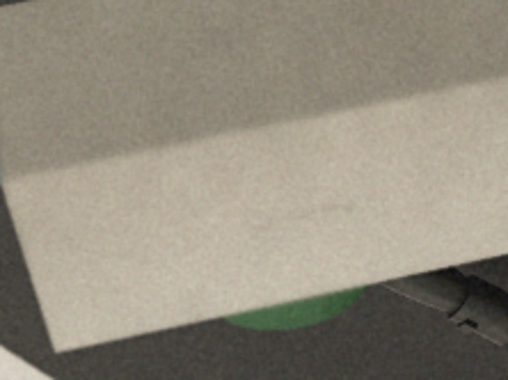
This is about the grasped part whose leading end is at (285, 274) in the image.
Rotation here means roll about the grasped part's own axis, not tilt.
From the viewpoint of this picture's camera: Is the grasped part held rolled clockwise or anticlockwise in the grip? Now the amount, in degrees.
15.6° anticlockwise

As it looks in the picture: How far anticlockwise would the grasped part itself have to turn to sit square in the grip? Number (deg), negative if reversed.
-15.6

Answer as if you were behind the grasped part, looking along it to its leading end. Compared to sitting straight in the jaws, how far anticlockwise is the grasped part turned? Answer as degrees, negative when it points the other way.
15.6

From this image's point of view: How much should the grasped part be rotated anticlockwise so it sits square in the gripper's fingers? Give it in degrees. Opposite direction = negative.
-15.6
